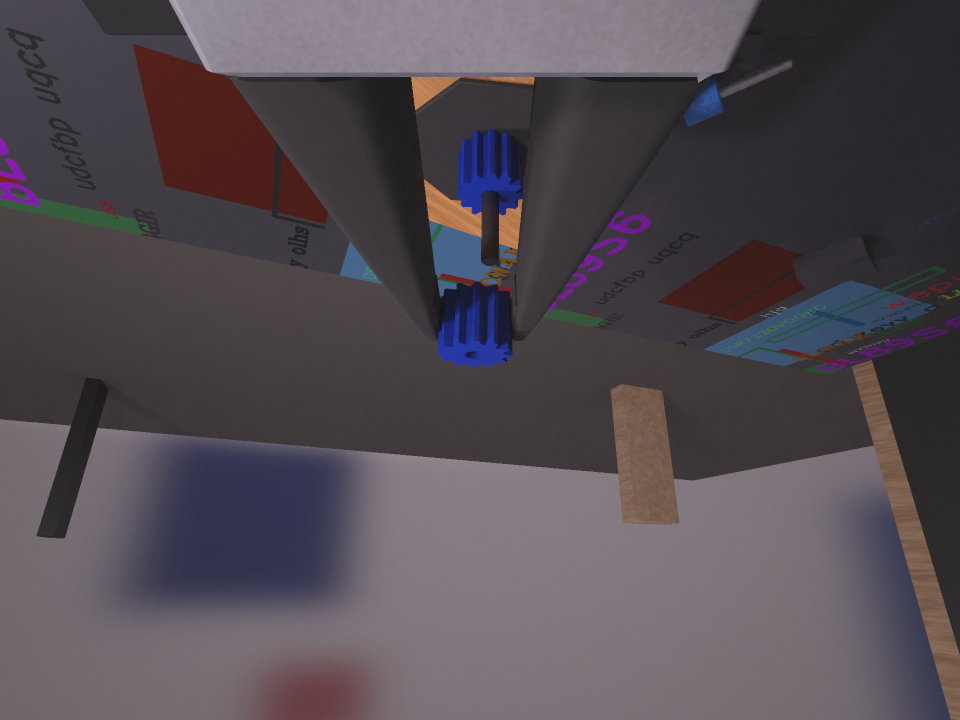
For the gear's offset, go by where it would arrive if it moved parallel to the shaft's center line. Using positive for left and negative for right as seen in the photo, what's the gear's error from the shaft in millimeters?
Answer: +4.6 mm
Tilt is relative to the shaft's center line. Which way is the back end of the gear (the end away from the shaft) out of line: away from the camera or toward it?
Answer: Away from the camera
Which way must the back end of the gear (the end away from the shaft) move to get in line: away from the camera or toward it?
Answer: Toward it
